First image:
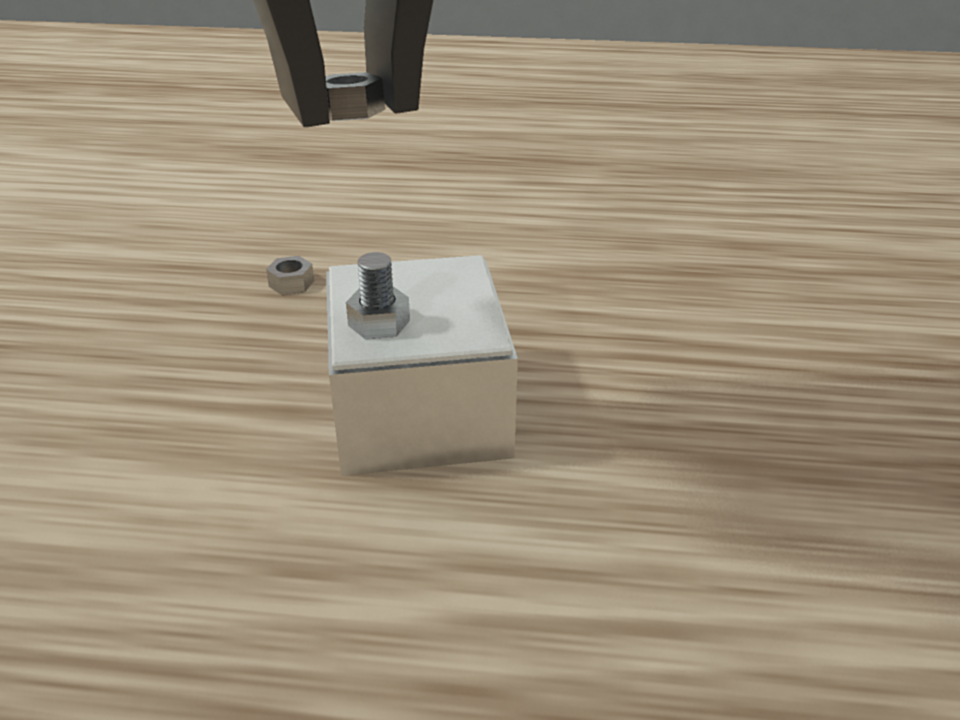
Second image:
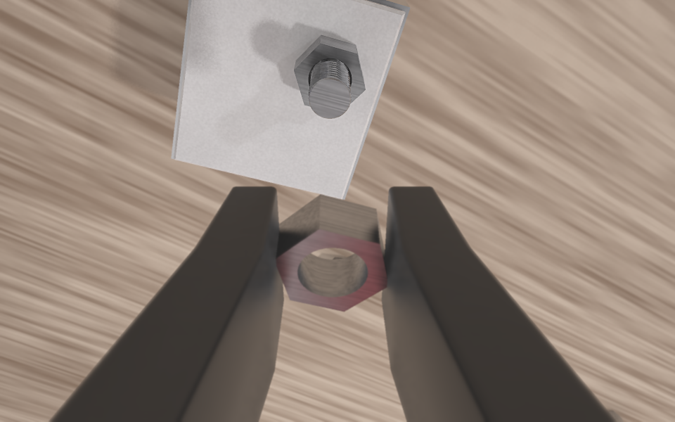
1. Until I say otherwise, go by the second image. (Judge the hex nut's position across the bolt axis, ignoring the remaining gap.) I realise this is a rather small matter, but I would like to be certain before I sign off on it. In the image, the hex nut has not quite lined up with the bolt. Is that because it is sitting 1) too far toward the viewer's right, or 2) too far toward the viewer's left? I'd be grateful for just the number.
1

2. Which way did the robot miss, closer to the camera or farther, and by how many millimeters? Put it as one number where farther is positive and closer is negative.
+9.0 mm

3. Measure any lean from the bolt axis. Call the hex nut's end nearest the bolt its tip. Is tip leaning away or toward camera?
toward

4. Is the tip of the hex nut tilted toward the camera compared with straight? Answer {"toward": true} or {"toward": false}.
{"toward": true}

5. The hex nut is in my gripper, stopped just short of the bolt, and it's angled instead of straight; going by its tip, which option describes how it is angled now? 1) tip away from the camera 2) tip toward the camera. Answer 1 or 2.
2
